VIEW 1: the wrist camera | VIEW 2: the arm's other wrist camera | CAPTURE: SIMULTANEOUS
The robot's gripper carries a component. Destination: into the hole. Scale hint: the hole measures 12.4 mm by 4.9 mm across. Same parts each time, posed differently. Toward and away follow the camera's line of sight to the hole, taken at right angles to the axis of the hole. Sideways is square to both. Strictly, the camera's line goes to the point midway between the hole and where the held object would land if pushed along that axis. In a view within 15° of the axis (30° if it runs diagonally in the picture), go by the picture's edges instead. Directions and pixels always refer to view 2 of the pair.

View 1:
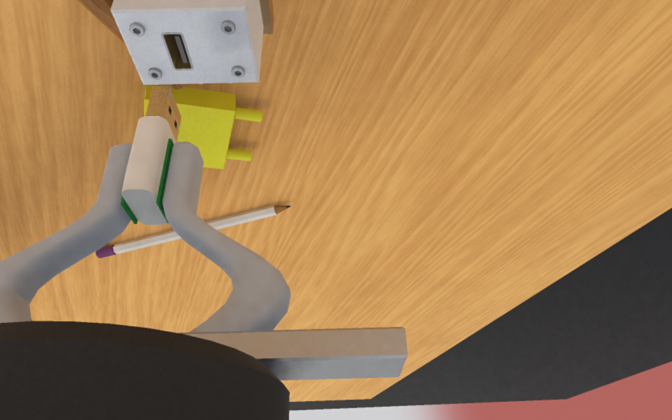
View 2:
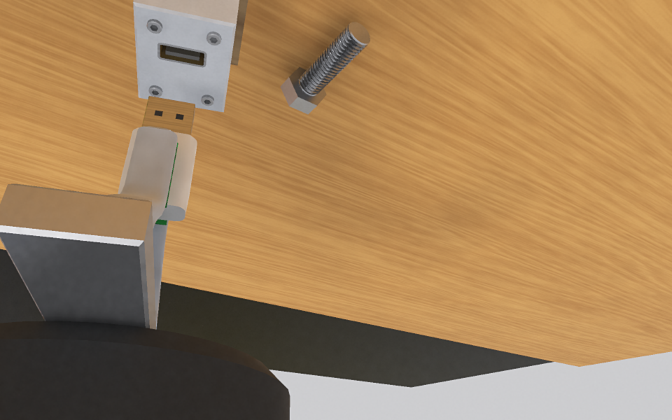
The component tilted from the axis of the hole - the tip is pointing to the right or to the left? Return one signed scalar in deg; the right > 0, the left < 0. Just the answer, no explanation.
0
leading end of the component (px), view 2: [172, 105]
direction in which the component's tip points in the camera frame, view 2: [-0.02, -0.85, 0.53]

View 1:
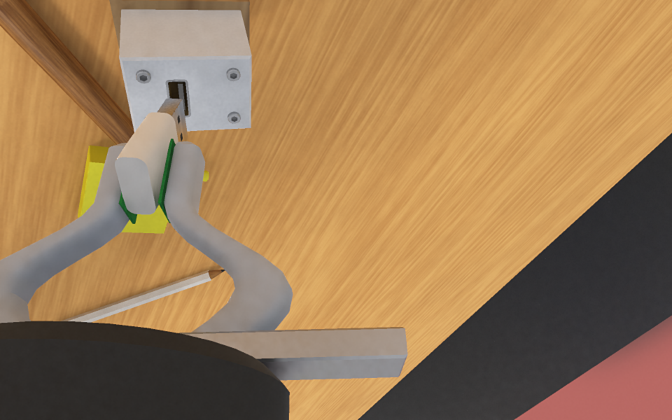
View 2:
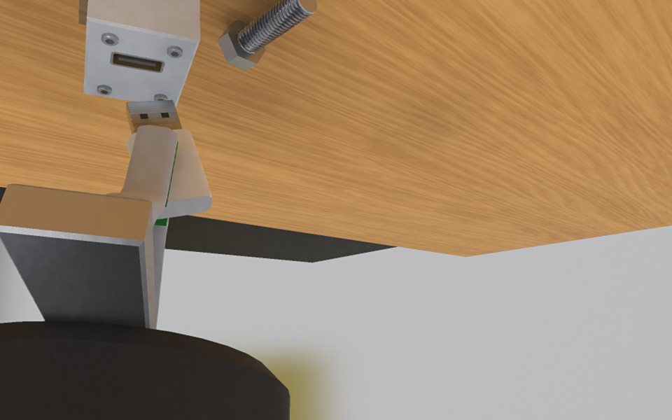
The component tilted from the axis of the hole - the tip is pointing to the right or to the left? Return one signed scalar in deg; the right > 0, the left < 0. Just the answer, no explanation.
-13
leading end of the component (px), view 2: [149, 106]
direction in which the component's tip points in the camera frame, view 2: [-0.38, -0.81, 0.45]

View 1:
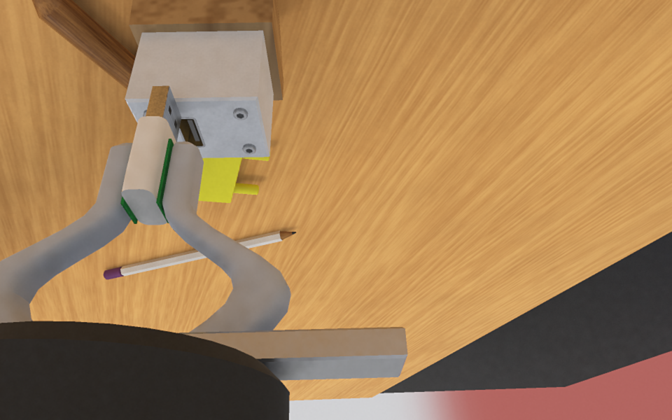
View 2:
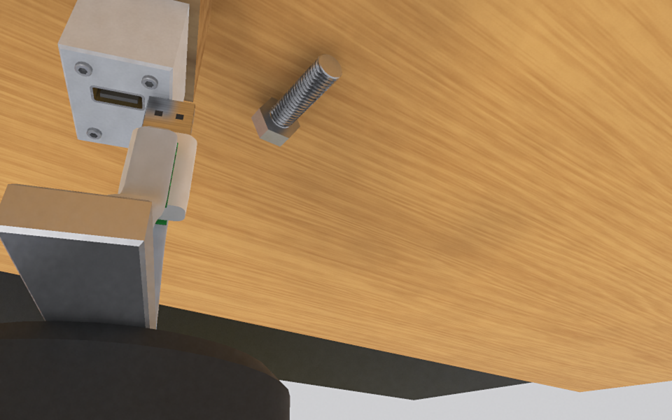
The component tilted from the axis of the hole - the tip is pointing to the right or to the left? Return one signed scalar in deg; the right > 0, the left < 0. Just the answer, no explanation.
-2
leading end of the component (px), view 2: [172, 105]
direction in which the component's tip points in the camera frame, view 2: [-0.02, -0.85, 0.53]

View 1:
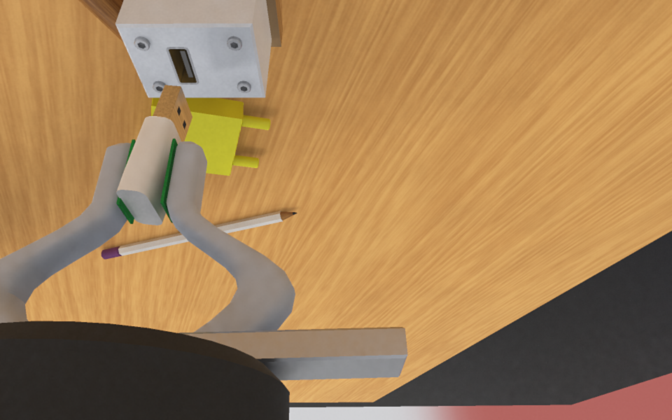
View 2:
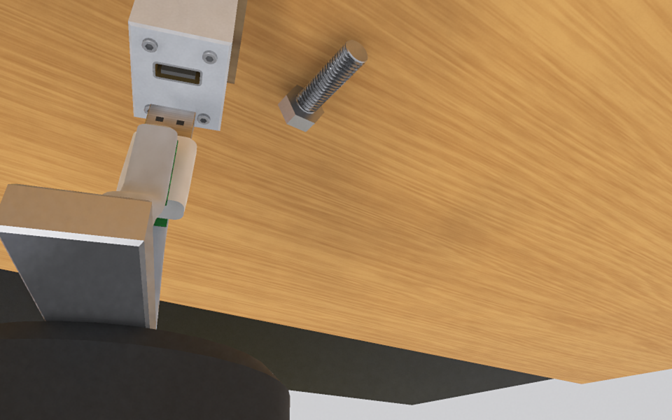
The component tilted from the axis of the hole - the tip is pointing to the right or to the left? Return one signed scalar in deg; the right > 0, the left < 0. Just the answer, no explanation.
2
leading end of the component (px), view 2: [173, 113]
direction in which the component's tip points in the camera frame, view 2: [-0.04, -0.77, 0.64]

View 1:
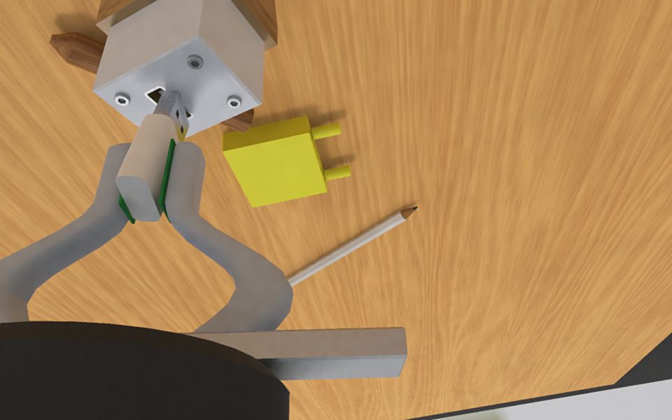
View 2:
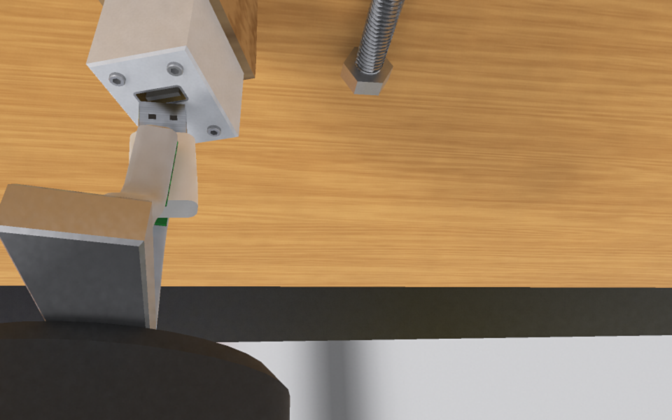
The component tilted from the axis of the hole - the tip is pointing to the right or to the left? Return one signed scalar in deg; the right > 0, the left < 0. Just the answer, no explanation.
-7
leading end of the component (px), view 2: [162, 108]
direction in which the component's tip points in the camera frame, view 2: [-0.20, -0.81, 0.55]
